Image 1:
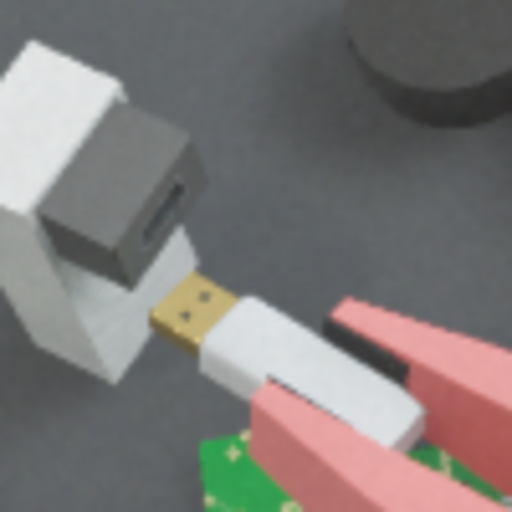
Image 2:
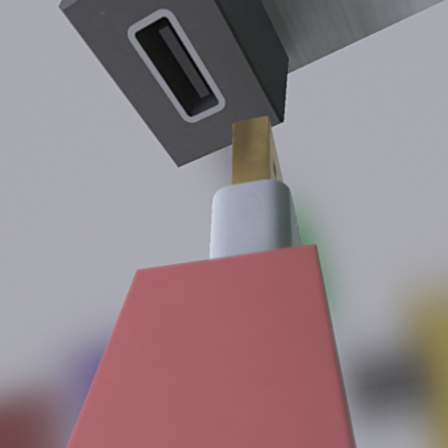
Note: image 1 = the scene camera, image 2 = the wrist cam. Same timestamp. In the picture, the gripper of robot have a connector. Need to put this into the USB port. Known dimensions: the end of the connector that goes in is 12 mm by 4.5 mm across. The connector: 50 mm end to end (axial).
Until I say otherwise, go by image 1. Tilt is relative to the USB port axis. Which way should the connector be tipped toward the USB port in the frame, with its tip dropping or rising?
dropping
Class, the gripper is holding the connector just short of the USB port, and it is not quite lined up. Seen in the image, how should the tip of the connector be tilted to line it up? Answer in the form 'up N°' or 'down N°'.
down 5°
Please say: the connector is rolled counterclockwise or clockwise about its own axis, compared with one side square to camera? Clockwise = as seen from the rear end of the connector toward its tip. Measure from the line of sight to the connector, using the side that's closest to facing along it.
clockwise
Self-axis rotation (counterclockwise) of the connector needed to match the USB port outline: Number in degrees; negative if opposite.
16
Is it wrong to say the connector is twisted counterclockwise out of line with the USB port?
Yes
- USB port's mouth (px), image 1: (162, 214)
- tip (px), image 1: (169, 298)
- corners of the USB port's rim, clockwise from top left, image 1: (179, 179), (185, 192), (145, 248), (139, 235)
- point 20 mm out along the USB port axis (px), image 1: (258, 259)
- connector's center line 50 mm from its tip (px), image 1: (402, 442)
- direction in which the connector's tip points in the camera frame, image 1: [-0.84, -0.46, 0.28]
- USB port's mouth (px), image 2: (178, 70)
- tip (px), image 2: (260, 157)
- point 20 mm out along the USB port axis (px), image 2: (152, 172)
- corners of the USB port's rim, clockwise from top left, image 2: (132, 33), (166, 14), (220, 103), (189, 118)
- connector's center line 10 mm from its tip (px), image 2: (260, 214)
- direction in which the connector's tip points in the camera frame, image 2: [0.00, -0.87, 0.50]
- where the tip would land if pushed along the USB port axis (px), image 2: (264, 122)
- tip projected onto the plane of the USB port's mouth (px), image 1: (134, 281)
